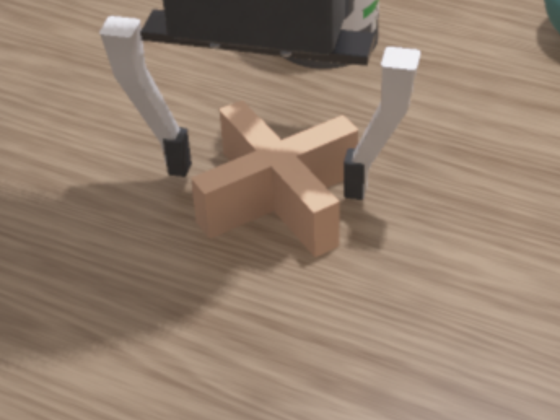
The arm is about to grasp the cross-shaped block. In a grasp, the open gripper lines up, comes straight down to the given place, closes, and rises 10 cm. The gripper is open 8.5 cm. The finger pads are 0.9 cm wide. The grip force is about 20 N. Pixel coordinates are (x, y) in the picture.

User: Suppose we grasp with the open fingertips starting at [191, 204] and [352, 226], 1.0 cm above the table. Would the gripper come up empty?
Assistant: No
